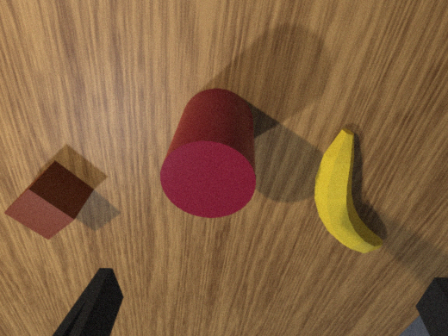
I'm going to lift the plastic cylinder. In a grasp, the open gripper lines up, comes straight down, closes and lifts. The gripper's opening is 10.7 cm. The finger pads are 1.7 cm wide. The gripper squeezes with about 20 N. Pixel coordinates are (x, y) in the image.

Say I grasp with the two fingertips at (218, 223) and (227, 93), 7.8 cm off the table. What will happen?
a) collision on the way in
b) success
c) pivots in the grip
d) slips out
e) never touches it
b
